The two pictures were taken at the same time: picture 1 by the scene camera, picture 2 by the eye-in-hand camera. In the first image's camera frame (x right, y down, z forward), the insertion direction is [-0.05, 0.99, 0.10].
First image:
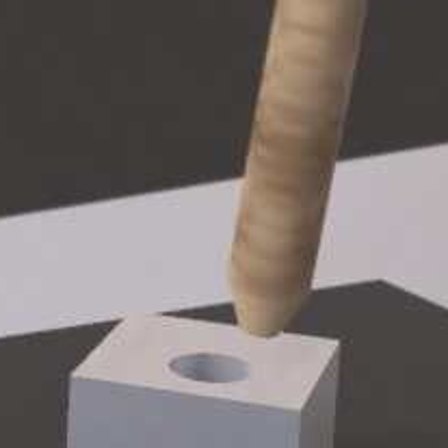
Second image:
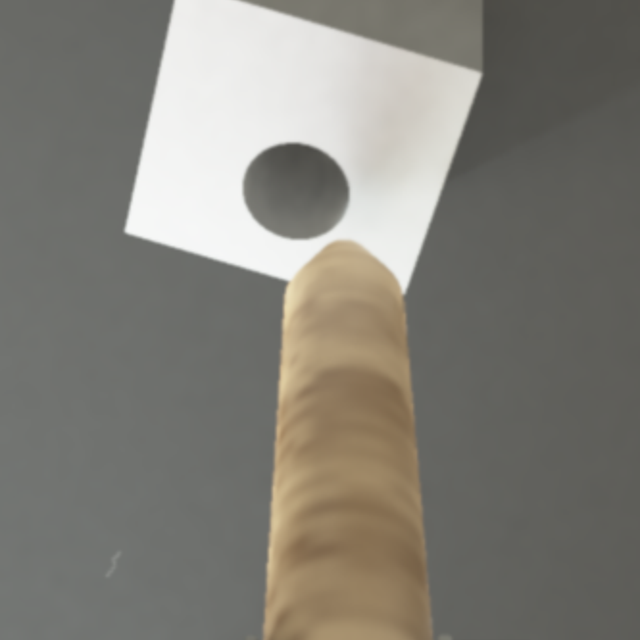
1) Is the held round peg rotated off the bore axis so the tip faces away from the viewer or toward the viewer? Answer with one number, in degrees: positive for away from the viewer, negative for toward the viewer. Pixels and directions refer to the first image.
4
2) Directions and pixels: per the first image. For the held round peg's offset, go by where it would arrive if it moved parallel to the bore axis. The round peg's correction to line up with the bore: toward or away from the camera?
Away
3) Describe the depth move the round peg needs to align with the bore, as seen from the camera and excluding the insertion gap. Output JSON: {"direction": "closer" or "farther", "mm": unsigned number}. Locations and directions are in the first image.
{"direction": "farther", "mm": 5}
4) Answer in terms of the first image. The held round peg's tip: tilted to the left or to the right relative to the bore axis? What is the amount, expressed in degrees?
Left, 7 deg
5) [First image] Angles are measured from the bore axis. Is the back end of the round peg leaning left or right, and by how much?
Right, 7°
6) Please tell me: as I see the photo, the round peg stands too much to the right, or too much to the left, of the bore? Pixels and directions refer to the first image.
Too much to the right
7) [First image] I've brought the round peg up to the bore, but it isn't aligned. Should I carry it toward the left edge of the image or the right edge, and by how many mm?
The left edge, 9 mm
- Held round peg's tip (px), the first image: [259, 329]
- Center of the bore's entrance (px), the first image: [211, 367]
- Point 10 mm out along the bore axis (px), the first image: [214, 318]
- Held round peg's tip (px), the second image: [344, 261]
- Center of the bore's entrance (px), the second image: [295, 192]
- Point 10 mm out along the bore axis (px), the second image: [285, 222]
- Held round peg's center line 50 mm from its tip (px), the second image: [346, 512]
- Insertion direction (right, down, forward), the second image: [0.12, -0.43, 0.89]
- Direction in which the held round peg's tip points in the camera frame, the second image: [0.01, -0.50, 0.86]
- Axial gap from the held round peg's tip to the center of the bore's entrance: 10 mm
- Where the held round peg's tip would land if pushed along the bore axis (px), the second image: [351, 228]
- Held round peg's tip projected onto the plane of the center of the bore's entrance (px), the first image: [256, 380]
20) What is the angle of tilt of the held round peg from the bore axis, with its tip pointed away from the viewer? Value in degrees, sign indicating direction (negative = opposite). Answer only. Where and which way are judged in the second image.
-3
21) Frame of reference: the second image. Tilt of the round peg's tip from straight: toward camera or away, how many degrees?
Toward, 3°
